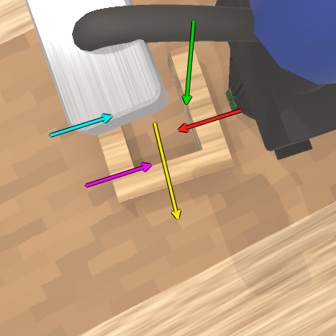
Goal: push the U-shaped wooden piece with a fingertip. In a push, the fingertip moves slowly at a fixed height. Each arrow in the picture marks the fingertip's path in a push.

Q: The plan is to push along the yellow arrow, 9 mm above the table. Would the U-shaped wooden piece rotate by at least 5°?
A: No.
